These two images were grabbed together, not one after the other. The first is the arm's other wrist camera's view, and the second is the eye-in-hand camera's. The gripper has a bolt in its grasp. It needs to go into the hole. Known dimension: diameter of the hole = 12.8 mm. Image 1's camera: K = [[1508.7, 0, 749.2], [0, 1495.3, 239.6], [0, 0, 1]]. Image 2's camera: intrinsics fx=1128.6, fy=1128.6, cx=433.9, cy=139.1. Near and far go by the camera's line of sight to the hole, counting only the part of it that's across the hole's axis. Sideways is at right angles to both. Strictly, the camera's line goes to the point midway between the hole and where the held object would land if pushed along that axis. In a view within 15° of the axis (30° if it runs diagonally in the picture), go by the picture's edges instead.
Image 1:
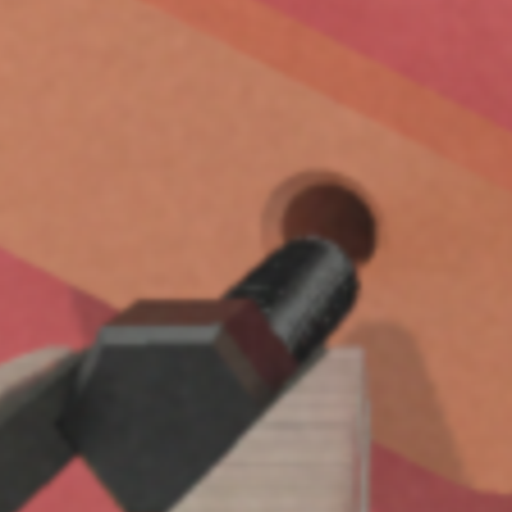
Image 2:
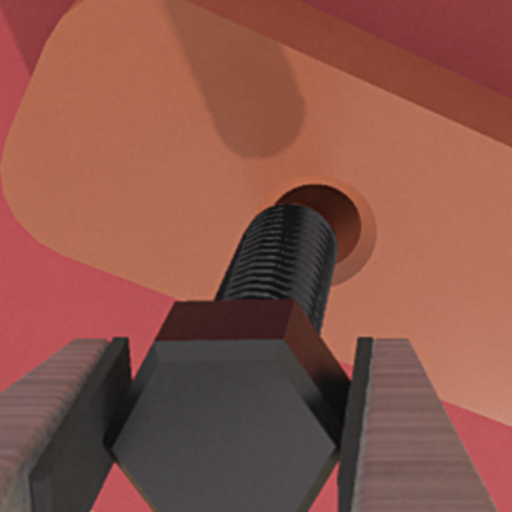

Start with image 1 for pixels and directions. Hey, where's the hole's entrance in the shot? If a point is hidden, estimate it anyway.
(323, 234)
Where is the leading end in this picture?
(312, 282)
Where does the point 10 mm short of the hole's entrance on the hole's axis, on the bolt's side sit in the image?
(291, 250)
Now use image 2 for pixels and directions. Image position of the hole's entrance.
(314, 233)
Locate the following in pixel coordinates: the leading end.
(290, 246)
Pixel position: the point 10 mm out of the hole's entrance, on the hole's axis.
(315, 266)
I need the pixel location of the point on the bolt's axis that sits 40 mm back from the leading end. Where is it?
(235, 411)
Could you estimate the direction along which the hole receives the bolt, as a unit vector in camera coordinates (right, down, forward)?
[-0.11, -0.34, 0.94]
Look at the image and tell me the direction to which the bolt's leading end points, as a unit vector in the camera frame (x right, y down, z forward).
[0.00, -0.28, 0.96]
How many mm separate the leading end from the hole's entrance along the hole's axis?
11.3 mm
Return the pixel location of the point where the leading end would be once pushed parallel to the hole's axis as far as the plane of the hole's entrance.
(291, 209)
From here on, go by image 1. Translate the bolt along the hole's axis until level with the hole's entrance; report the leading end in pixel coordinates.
(347, 262)
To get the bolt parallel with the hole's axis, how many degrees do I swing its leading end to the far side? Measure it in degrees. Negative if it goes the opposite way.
-4
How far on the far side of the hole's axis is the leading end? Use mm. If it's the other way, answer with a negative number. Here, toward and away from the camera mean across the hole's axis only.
-0.9
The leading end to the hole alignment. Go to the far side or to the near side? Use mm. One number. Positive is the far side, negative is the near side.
0.9
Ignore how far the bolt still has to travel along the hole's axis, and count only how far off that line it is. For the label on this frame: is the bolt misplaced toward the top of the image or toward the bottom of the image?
Bottom
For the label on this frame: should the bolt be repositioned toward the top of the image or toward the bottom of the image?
Top
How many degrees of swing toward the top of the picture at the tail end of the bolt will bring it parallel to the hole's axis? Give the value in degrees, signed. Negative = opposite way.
6
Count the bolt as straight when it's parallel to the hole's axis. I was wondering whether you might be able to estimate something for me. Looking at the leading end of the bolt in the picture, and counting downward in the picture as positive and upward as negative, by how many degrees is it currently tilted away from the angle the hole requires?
-6°
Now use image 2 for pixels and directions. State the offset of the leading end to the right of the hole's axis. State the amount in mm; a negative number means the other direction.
-3.1
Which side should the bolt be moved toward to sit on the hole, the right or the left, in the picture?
right
